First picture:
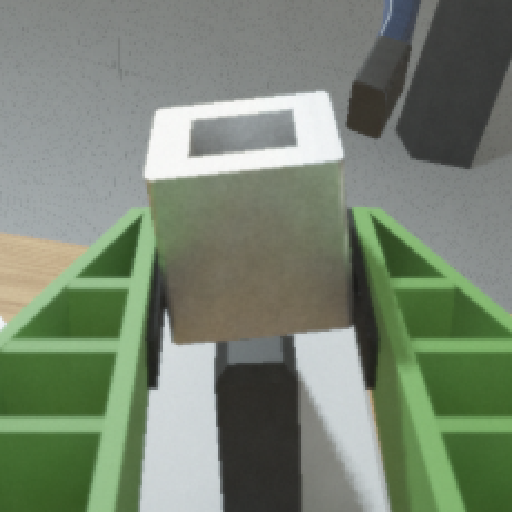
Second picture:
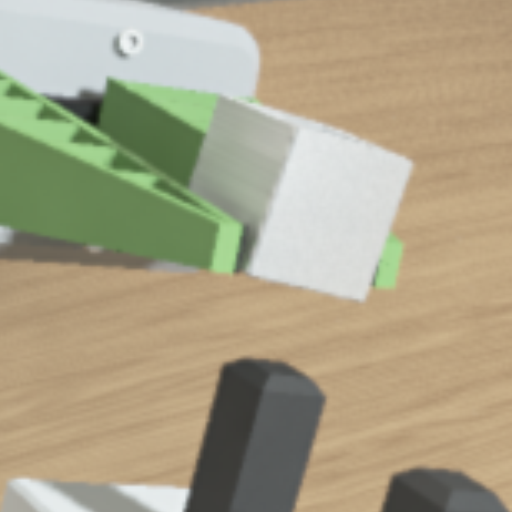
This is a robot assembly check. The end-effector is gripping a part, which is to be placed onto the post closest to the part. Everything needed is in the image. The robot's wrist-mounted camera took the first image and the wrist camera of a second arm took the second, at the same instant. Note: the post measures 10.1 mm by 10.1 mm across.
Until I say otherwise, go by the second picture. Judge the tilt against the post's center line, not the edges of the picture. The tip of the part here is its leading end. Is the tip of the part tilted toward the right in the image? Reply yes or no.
no
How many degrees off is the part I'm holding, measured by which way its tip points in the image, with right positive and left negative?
-4°
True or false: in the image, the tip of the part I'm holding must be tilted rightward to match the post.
True
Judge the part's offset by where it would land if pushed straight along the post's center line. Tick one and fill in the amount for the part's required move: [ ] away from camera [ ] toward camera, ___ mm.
Toward camera, 4.5 mm
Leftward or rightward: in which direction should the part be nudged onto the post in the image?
Rightward
